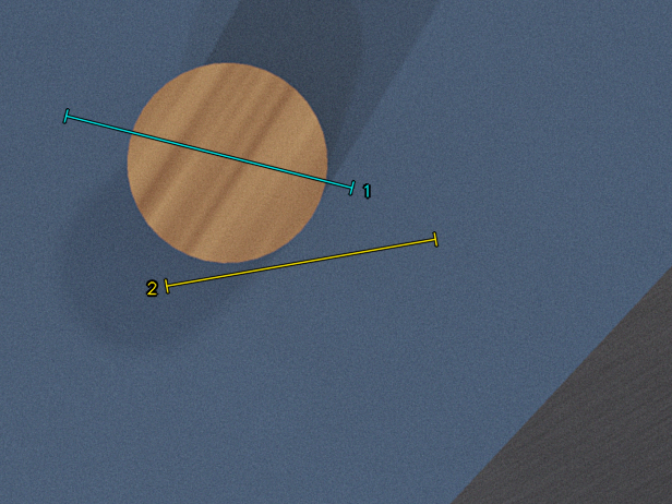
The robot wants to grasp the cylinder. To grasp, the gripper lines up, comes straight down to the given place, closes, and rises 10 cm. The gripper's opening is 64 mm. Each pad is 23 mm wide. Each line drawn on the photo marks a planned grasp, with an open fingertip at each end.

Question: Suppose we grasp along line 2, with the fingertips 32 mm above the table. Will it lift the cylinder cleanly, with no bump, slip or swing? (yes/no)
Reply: no
